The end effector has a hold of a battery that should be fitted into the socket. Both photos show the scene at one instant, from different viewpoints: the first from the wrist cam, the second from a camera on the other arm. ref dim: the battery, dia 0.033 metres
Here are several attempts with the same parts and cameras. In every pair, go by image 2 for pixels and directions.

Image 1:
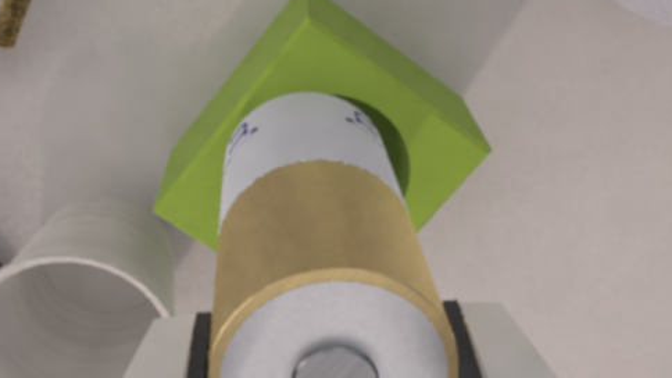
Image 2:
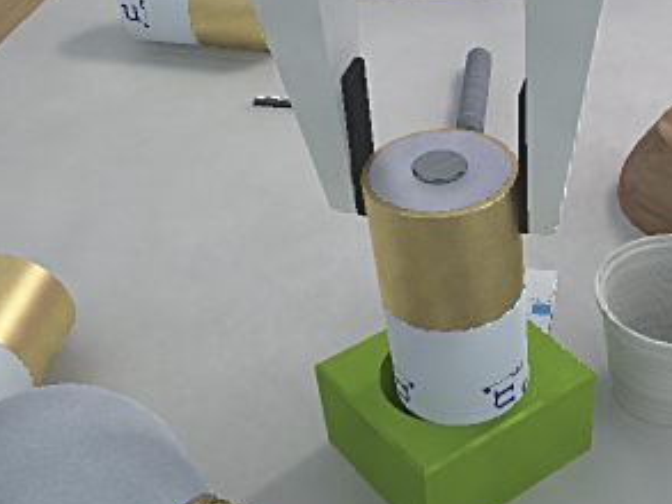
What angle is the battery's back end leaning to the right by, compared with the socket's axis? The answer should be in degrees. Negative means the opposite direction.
-2
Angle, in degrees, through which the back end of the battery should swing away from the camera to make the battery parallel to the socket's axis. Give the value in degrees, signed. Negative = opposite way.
0
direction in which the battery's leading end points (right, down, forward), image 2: [0.03, 0.70, 0.71]
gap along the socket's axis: 0.1 cm

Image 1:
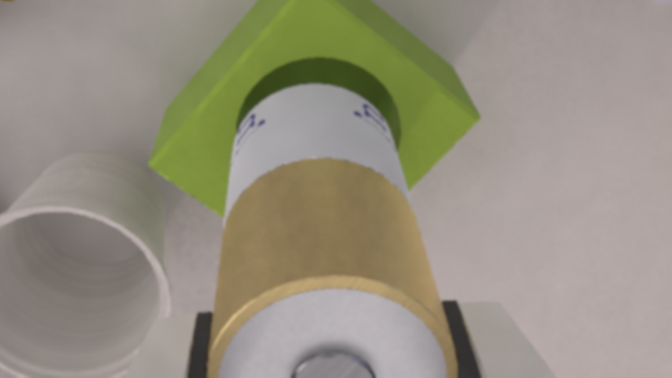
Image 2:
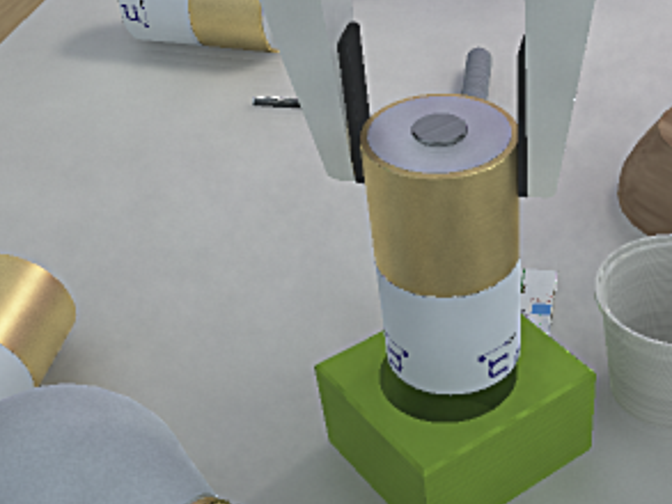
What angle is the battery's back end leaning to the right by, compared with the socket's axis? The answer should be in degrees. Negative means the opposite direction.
0
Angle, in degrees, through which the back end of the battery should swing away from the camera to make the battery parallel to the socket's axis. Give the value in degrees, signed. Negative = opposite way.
0
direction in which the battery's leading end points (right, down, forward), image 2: [-0.01, 0.70, 0.71]
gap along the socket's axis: 0.7 cm

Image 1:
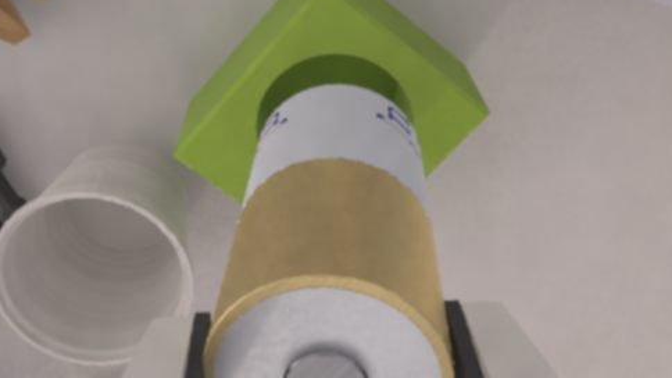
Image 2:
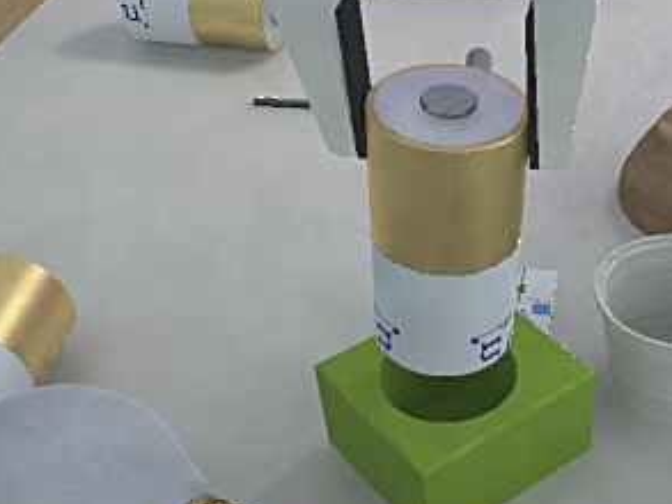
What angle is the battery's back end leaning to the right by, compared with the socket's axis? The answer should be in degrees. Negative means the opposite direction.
+4
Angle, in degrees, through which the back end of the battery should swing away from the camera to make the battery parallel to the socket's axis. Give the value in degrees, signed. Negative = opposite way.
+1
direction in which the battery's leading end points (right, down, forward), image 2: [-0.08, 0.69, 0.72]
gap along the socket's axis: 1.5 cm

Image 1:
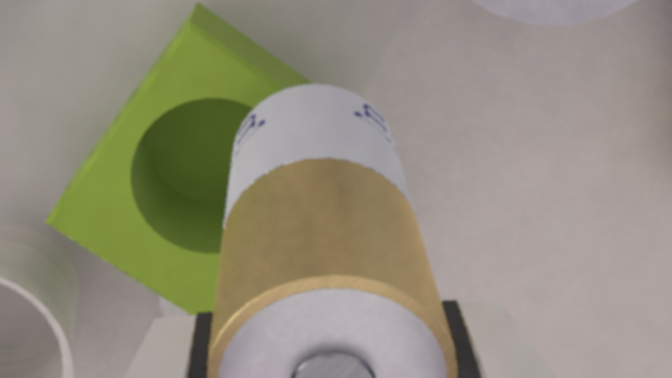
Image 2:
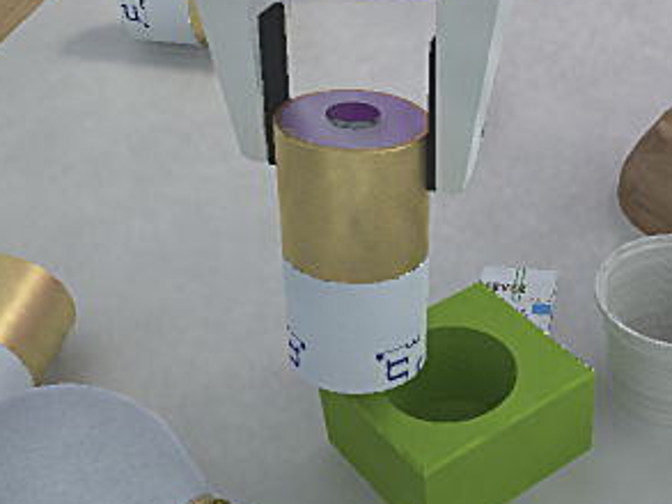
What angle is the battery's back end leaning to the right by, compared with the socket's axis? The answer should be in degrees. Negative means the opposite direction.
+6
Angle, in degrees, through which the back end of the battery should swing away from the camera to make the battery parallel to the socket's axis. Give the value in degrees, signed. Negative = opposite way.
-7
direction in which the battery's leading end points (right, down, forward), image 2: [-0.09, 0.79, 0.60]
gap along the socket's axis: 0.8 cm

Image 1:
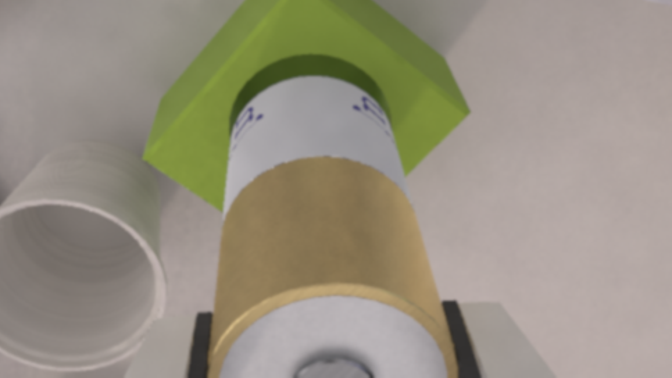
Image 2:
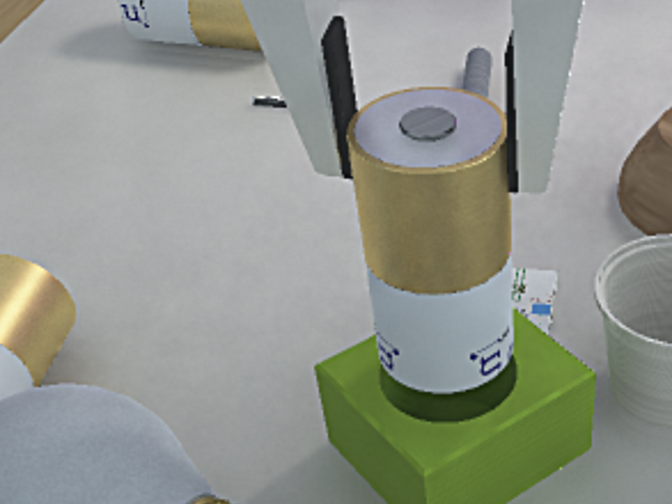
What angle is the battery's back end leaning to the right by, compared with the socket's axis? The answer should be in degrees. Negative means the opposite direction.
0
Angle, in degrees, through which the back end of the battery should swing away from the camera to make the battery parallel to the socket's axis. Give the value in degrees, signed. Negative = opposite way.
0
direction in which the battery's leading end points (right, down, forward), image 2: [0.00, 0.70, 0.71]
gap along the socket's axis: 1.0 cm

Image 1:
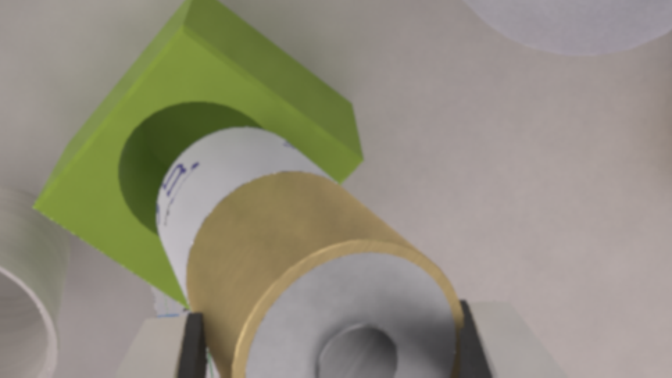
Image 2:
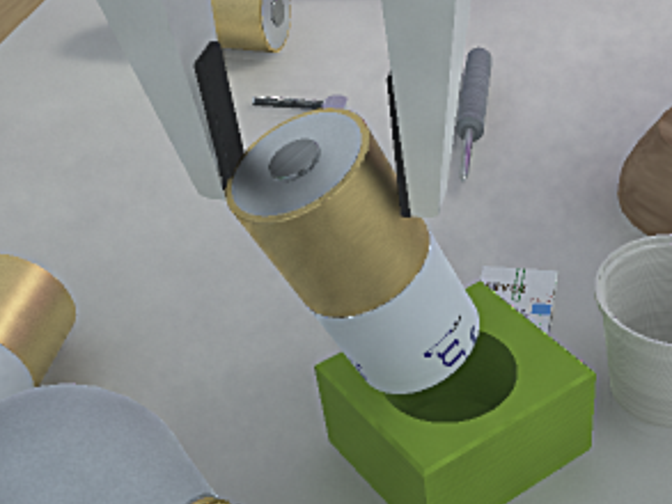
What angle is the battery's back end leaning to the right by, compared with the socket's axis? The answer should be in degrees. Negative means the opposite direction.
-20
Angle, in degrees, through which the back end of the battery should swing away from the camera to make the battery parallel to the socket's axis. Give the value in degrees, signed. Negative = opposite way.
+6
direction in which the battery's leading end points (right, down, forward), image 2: [0.32, 0.56, 0.76]
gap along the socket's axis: 0.7 cm
